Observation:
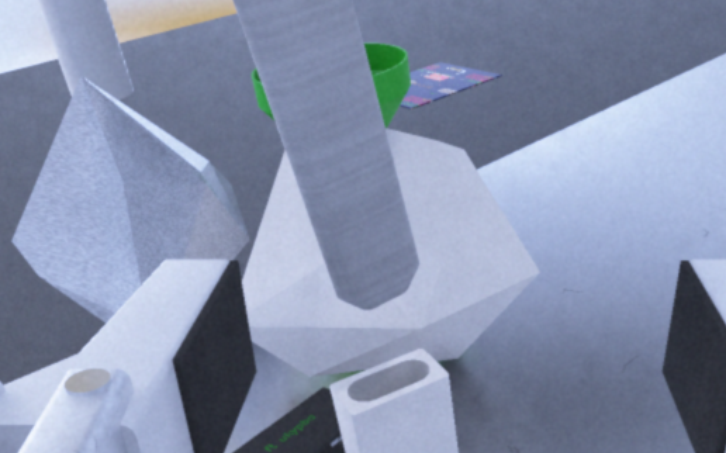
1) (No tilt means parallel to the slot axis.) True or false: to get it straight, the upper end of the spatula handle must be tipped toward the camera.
False
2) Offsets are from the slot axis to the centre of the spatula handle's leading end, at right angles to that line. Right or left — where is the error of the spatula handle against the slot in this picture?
Right
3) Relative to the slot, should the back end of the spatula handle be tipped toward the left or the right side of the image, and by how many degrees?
Toward the right side, 6 degrees
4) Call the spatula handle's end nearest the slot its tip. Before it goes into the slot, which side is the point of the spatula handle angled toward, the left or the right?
It's angled toward the right.
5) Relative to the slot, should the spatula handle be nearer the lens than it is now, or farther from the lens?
Farther
